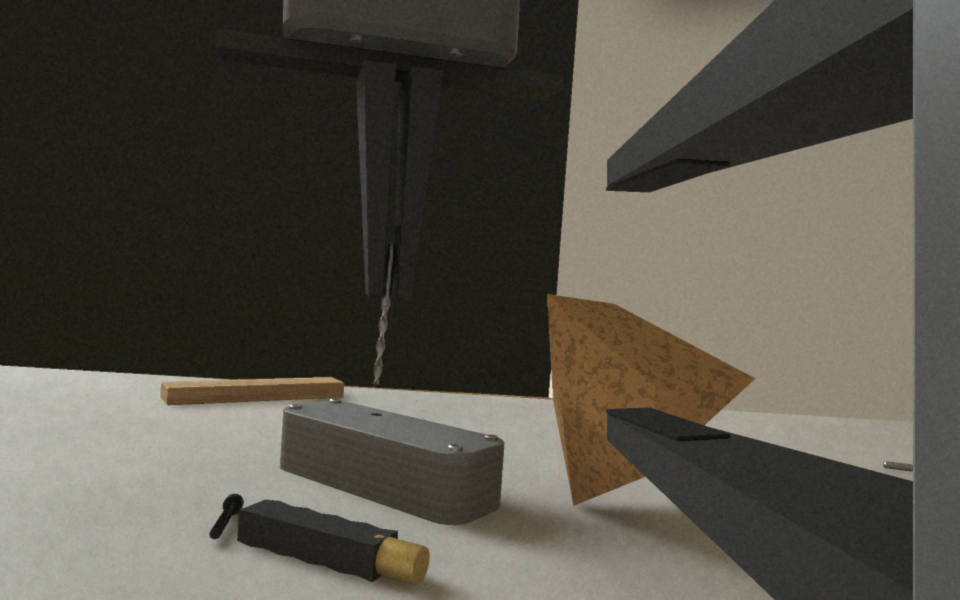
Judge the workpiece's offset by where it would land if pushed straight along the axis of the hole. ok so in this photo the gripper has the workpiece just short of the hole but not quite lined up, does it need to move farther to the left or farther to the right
farther to the right
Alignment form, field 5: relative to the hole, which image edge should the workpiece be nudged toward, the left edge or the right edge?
Right edge
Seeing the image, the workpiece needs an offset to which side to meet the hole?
The right
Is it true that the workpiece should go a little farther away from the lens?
No
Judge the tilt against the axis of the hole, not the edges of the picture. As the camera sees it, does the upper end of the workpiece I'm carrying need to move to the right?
No
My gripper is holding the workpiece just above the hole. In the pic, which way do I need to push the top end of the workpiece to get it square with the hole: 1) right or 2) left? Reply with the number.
2
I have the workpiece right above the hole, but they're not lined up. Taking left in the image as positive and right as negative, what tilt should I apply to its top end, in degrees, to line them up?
3°
